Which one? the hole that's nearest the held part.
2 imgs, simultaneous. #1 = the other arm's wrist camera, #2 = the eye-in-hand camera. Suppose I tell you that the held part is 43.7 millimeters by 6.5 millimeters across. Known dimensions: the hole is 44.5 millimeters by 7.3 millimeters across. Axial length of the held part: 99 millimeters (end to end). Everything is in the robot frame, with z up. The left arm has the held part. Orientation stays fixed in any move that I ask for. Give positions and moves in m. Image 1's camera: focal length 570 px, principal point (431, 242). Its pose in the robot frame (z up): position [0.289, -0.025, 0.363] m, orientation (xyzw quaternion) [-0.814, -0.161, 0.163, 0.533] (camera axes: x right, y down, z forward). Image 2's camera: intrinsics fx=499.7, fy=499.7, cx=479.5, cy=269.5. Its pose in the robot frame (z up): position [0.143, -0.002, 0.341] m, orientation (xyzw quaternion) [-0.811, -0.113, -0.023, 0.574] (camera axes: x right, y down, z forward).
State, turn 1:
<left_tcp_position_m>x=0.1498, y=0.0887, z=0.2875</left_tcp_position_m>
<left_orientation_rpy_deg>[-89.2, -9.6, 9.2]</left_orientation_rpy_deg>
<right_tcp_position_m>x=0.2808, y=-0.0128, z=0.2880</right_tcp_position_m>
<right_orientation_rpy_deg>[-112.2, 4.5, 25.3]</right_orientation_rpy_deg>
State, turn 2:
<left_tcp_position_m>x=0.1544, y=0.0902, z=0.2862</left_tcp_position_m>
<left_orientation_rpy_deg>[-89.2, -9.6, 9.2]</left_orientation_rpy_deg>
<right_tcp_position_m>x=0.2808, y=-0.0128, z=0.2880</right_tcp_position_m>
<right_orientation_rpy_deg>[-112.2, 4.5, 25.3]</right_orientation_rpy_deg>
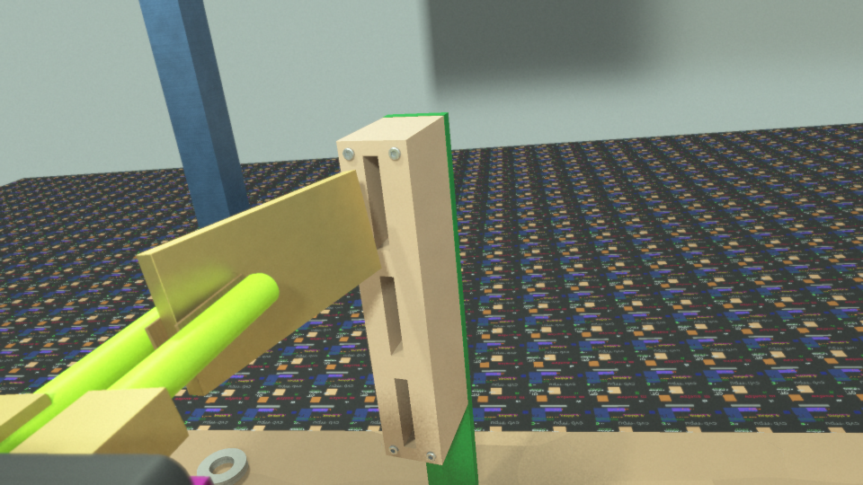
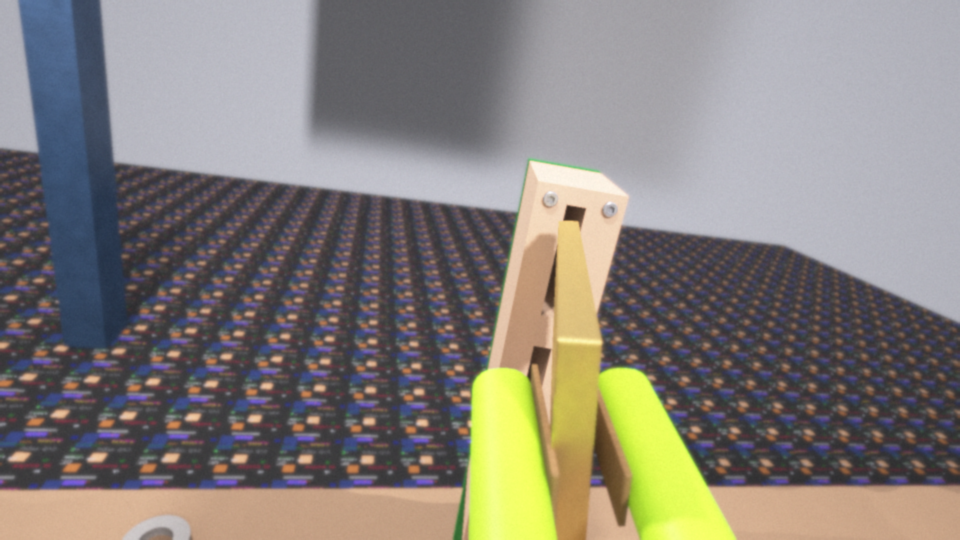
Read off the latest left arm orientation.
[-89.2, -9.6, 9.2]

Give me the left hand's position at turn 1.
x=0.1498, y=0.0887, z=0.2875

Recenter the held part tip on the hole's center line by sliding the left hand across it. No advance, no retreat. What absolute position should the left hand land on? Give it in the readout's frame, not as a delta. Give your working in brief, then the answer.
Now at x=0.1544, y=0.0902, z=0.2862
Move by x=0.0005, y=0.0001, z=0.0022
x: 0.1544 + 0.0005 = 0.1549
y: 0.0902 + 0.0001 = 0.0903
z: 0.2862 + 0.0022 = 0.2884
So: x=0.1549, y=0.0903, z=0.2884

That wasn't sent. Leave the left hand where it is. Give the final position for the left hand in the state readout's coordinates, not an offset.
x=0.1544, y=0.0902, z=0.2862
